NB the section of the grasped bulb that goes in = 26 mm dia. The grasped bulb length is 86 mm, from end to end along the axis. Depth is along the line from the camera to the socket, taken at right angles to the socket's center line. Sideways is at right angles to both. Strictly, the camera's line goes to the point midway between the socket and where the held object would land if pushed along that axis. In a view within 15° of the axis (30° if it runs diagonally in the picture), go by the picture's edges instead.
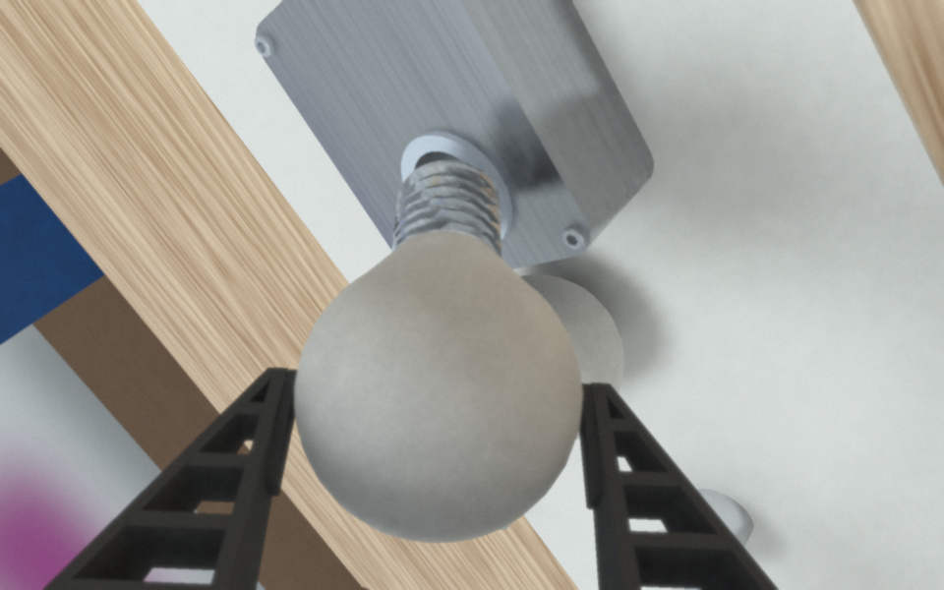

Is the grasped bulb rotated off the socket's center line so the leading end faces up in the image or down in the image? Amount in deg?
Up, 28 deg

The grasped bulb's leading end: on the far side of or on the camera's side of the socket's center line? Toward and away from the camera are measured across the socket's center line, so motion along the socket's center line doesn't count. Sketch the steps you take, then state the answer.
Leading end at [449, 198], socket at [452, 195]
Gap along the axis ≈ 10.7 mm
Pushed straight in, it lands at [474, 177]
Its miss has a component of 28.5 px towards the camera
Scale that way ≈ 2.41 px/mm
Offset = 28.5 / 2.41 = 11.8 mm
Answer: Camera's side

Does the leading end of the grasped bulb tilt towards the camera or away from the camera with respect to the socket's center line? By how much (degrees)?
Away, 22 deg
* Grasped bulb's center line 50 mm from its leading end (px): [441, 359]
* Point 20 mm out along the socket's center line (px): [405, 236]
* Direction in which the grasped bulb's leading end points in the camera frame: [0.02, -0.74, 0.68]
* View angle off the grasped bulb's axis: 40 deg
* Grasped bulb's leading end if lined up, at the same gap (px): [428, 216]
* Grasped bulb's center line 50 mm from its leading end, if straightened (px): [307, 321]
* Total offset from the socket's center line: 11.8 mm
